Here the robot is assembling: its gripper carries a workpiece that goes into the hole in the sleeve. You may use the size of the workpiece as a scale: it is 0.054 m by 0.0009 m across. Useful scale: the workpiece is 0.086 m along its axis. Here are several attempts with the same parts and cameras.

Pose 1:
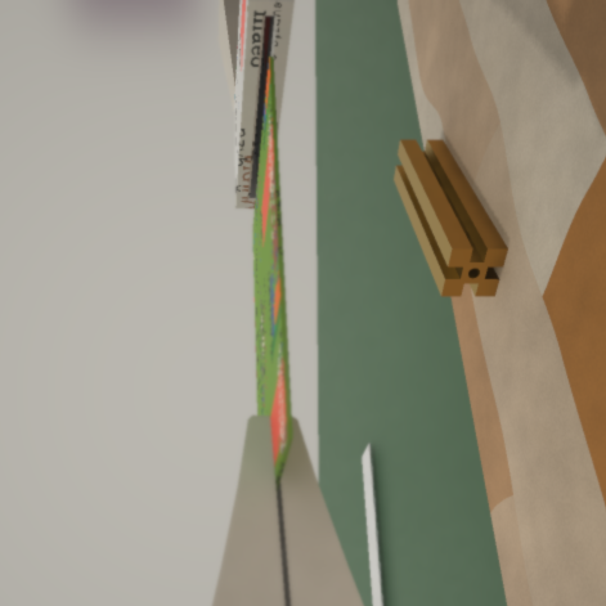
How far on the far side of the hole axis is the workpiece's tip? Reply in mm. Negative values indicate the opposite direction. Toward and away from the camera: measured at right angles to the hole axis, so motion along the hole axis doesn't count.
0
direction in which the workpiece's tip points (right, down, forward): [0.00, -0.89, 0.46]

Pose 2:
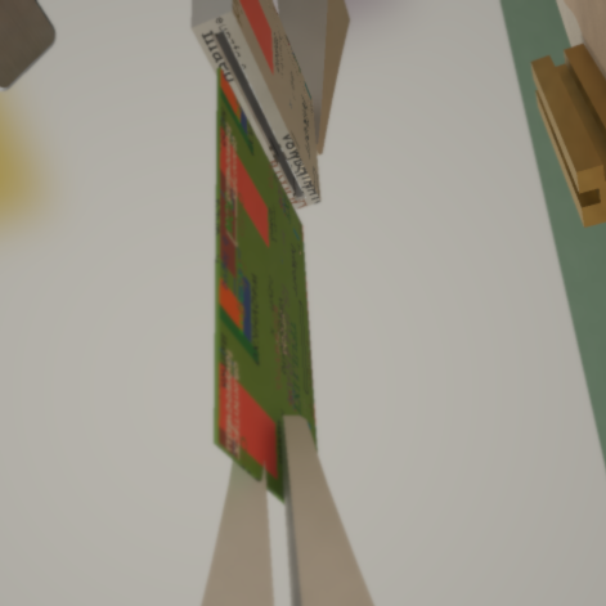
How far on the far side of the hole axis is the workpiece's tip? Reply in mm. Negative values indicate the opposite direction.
0
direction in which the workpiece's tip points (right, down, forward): [0.00, -0.88, 0.47]

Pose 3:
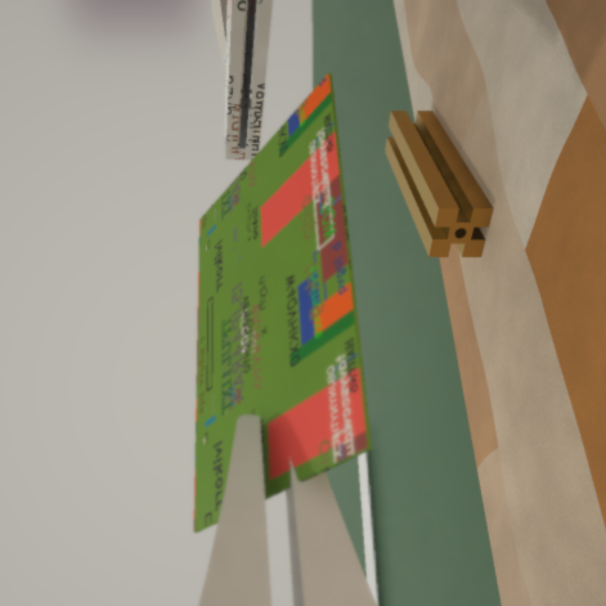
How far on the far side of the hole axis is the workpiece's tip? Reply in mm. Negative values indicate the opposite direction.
2
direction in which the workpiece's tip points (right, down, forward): [0.00, -0.89, 0.46]

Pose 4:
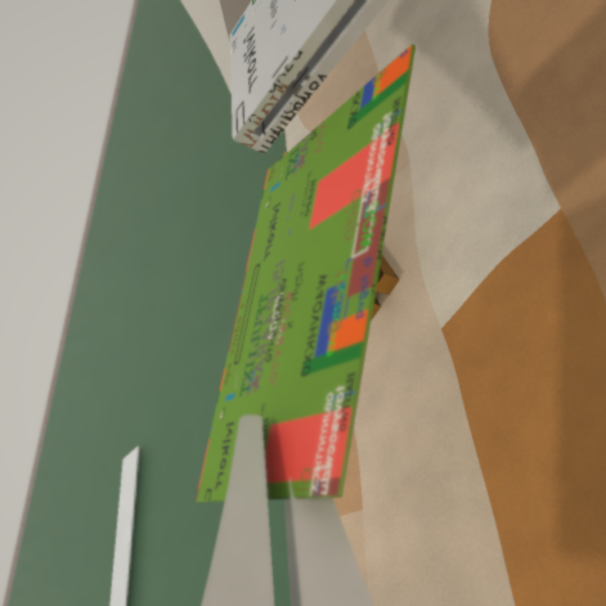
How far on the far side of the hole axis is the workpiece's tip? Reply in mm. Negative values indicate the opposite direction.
6
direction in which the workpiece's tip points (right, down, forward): [0.21, -0.94, 0.27]

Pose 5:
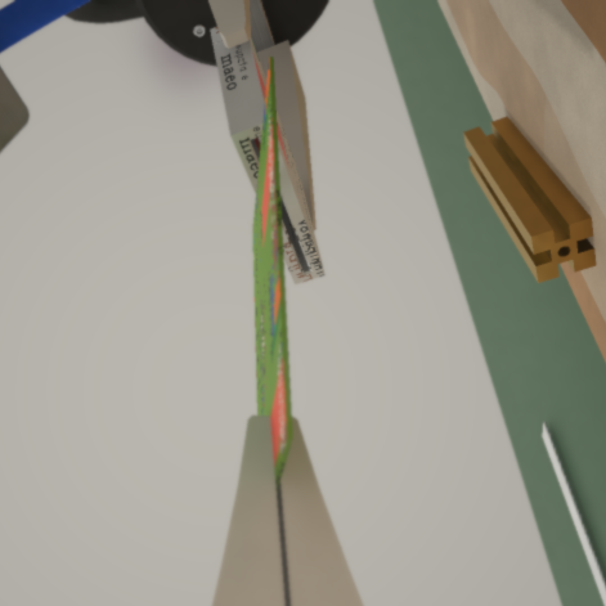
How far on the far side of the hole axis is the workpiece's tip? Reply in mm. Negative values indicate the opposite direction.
-25
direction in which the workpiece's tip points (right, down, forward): [0.00, -0.89, 0.46]

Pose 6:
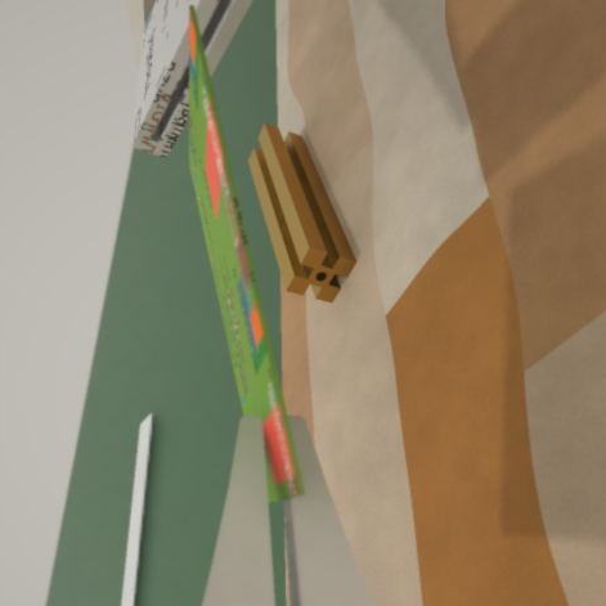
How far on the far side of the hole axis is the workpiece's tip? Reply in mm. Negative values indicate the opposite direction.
-3
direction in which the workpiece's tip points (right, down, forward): [-0.20, -0.96, 0.17]

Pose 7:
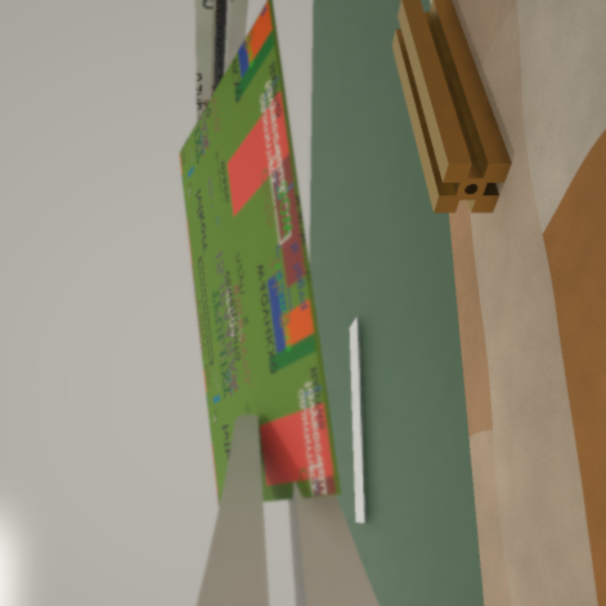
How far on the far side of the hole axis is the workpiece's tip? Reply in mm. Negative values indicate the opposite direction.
4
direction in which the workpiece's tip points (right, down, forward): [-0.11, -0.98, 0.16]

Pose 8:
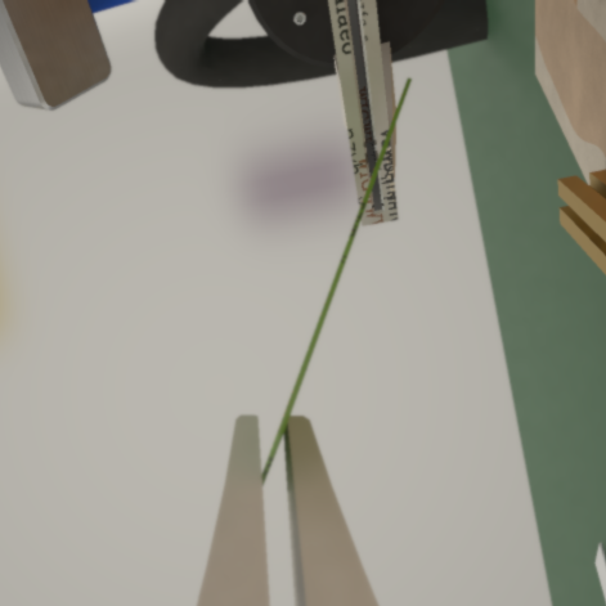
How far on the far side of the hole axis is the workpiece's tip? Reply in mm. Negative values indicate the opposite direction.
10
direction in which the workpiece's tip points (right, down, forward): [0.35, -0.82, 0.45]
